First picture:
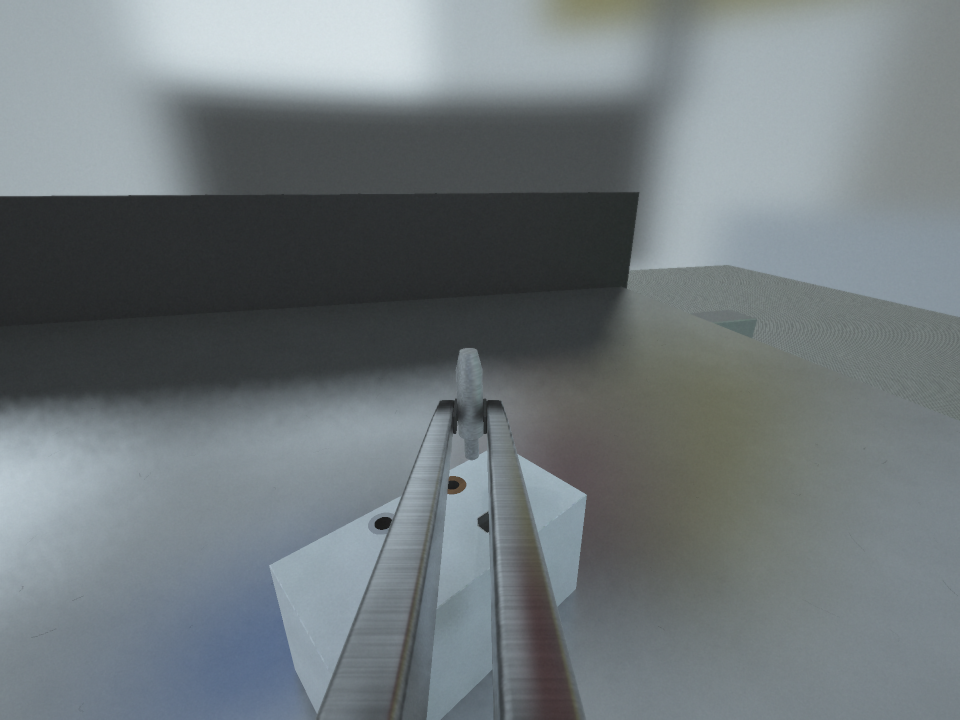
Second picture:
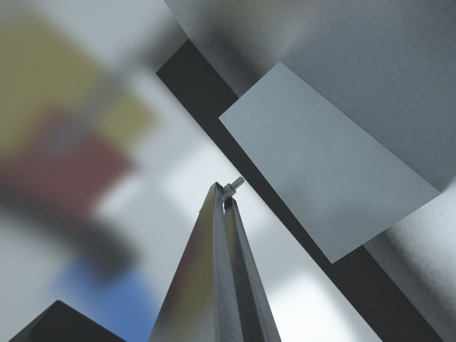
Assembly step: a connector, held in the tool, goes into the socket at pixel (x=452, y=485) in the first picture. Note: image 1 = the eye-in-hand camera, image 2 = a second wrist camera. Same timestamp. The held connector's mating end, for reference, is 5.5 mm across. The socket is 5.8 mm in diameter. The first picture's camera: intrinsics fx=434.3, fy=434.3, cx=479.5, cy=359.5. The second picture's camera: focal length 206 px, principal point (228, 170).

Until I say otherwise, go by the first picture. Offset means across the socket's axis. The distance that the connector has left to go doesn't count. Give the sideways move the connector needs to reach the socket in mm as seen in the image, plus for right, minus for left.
-8.0 mm
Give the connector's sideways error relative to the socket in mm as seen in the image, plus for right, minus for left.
+8.0 mm
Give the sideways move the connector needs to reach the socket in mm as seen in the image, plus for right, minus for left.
-8.0 mm
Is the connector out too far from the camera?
No
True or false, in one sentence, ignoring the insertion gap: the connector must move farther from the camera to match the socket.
True, it must move farther from the camera.
